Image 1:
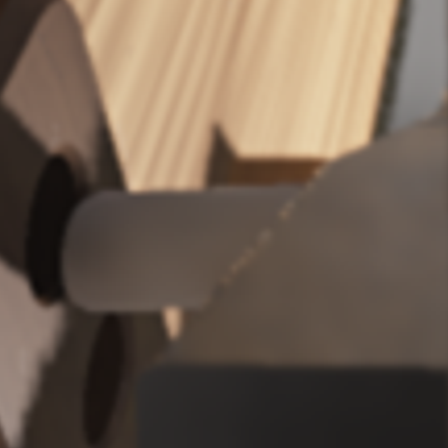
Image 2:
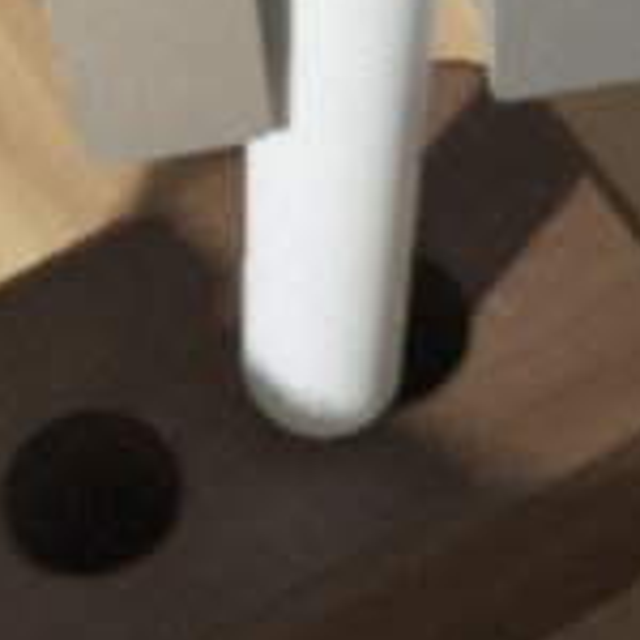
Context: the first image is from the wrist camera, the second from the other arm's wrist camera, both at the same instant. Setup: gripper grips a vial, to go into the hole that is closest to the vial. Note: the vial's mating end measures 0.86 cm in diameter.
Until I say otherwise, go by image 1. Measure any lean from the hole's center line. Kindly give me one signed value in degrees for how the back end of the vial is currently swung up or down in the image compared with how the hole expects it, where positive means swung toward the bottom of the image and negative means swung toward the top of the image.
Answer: -2°
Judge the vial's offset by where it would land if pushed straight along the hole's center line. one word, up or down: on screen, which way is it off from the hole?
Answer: down
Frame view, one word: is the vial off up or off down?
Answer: down
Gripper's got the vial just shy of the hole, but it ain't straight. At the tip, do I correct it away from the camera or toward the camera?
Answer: Toward
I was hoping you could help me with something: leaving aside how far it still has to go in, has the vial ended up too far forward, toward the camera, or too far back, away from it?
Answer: back
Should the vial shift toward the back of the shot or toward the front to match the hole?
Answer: Toward the front
